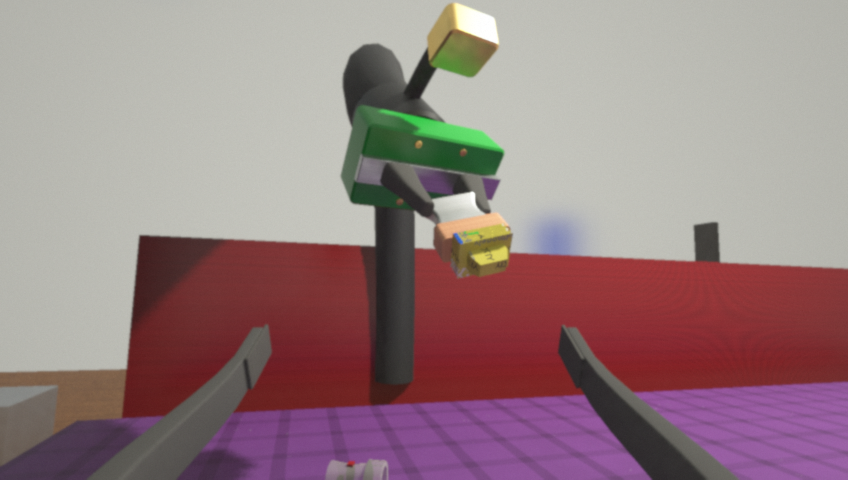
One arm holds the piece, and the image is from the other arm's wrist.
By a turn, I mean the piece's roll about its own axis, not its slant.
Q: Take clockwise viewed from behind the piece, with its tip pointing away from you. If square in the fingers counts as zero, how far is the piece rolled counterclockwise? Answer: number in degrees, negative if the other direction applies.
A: -18.5
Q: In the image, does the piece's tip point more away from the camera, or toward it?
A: Toward
